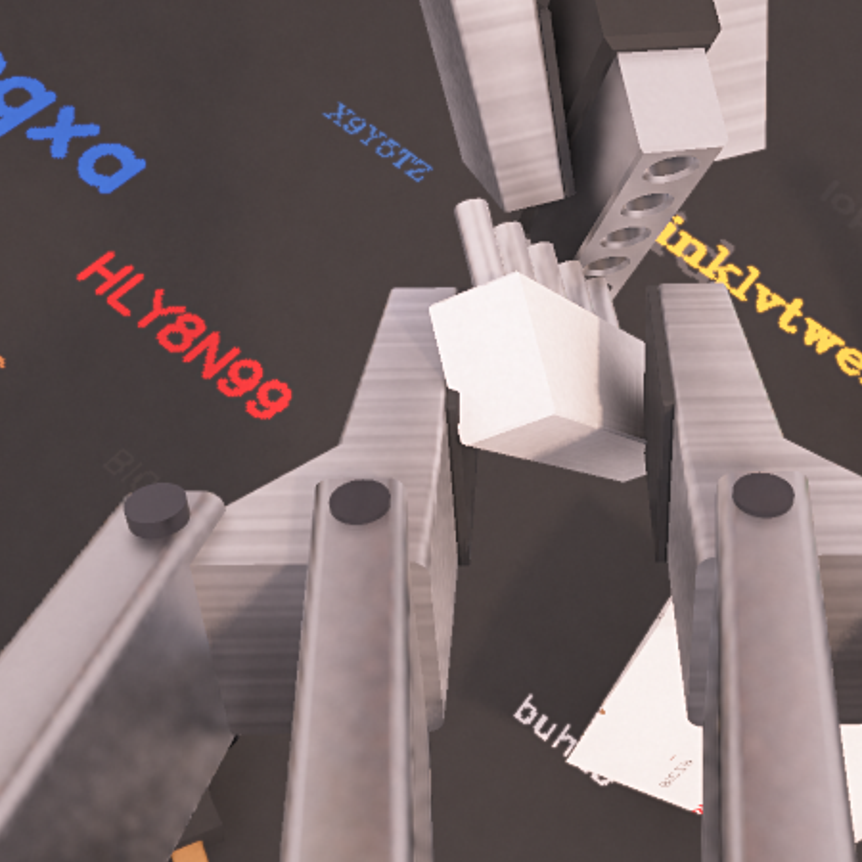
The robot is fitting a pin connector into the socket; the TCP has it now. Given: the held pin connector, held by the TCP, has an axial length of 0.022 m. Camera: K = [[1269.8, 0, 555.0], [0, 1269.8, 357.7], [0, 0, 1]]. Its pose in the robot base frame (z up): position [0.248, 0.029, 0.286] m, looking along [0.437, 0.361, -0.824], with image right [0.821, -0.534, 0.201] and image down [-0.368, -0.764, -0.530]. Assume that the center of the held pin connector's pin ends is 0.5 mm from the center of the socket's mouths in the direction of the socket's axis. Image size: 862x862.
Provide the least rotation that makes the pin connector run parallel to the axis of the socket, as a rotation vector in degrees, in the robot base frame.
[1, 0, -3]
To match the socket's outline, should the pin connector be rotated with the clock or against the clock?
with
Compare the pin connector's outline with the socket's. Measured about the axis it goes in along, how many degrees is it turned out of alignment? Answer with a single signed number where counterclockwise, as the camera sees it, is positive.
+36 degrees
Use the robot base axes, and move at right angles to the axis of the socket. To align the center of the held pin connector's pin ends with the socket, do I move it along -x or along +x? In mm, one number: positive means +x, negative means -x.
9.5
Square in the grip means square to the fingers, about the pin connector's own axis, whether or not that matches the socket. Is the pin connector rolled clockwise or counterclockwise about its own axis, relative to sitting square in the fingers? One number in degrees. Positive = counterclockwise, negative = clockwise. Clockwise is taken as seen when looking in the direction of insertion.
23
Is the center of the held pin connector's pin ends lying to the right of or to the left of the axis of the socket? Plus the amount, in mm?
9.2 mm left
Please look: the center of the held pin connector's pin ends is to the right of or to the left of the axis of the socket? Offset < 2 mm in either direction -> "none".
Left
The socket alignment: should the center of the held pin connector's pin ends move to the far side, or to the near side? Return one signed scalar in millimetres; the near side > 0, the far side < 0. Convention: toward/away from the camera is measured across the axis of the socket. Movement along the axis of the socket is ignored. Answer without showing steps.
-3.8
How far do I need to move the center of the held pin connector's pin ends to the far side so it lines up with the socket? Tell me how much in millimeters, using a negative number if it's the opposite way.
3.8
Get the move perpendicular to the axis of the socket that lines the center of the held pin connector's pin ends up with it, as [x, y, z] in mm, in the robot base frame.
[9.5, -3.0, -0.2]
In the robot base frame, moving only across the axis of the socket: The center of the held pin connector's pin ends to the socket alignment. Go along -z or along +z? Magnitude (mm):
0.2 mm -z
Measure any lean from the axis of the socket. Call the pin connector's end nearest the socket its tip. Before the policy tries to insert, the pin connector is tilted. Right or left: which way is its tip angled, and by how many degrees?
Left, 3 degrees
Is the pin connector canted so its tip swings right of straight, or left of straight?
Left
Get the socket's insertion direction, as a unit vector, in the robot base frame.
[0.30, 0.93, 0.23]
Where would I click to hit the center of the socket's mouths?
[625, 237]
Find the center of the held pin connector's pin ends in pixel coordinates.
[538, 248]
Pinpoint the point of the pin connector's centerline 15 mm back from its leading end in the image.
[574, 383]
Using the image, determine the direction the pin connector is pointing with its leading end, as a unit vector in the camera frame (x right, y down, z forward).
[-0.25, -0.93, 0.27]
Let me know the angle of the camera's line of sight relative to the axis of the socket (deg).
69
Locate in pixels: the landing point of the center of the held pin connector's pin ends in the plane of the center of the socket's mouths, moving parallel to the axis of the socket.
[537, 244]
